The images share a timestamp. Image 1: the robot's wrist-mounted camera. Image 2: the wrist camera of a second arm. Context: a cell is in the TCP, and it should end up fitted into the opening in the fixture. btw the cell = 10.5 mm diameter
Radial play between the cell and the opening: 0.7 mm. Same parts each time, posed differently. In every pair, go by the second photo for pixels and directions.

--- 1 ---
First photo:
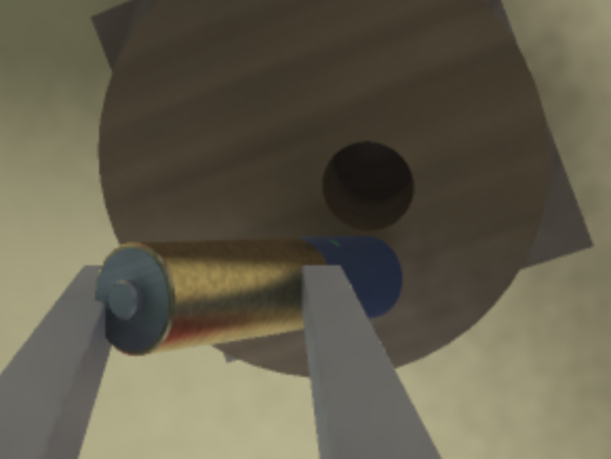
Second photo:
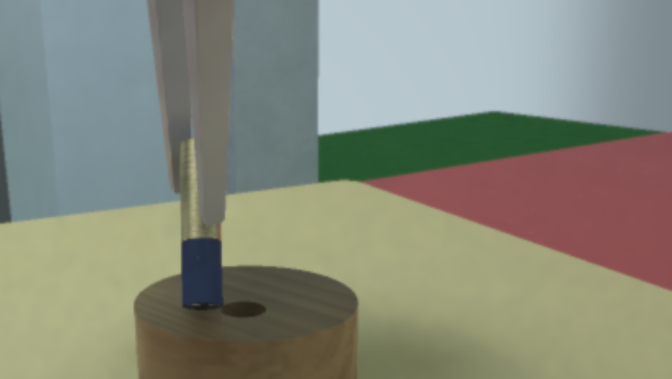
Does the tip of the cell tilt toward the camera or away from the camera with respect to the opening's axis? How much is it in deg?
30° toward
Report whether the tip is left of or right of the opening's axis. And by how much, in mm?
10.4 mm left
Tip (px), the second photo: [202, 307]

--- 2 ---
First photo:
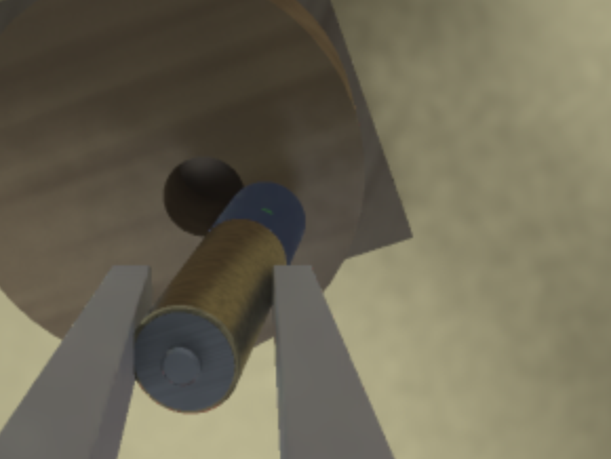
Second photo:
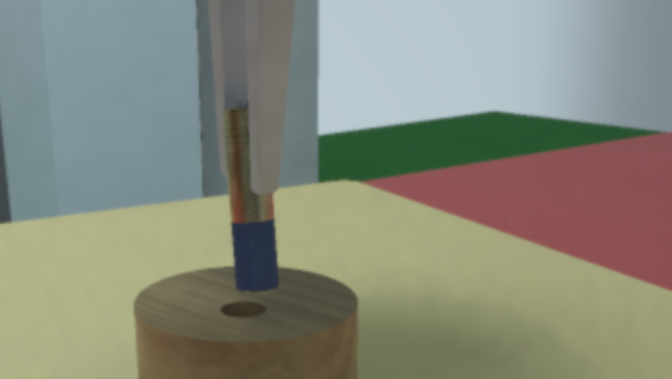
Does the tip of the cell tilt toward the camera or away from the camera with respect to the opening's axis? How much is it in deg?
7° toward
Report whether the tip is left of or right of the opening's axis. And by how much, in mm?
3.7 mm right
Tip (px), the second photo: [257, 287]
